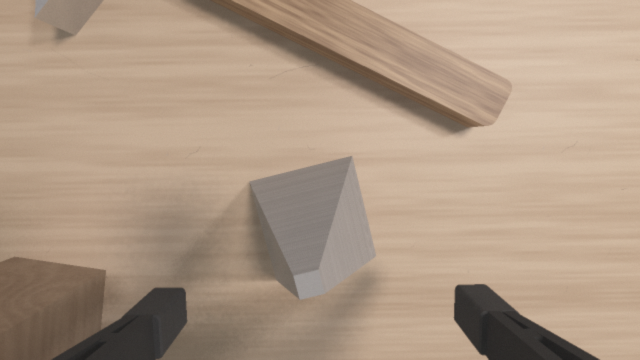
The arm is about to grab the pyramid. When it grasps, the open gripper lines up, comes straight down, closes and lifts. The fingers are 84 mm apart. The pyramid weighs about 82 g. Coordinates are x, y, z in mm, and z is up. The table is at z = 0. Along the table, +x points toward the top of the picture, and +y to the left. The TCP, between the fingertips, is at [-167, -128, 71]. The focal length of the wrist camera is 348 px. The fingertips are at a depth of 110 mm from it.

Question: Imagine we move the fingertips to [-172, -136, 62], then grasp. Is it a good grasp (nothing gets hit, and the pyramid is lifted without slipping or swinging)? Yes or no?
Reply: No

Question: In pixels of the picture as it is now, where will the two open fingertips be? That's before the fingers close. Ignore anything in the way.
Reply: [220, 310] and [467, 307]

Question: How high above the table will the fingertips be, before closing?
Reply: 62 mm

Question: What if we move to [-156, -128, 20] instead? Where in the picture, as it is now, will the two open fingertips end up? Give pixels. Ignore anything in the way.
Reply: [227, 230] and [412, 228]

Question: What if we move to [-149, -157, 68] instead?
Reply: [280, 249] and [545, 246]

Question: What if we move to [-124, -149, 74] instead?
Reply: [250, 170] and [536, 167]

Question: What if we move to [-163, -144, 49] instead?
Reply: [251, 269] and [475, 267]

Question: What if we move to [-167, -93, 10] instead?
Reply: [162, 247] and [334, 245]

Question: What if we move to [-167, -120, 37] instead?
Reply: [199, 267] and [404, 265]
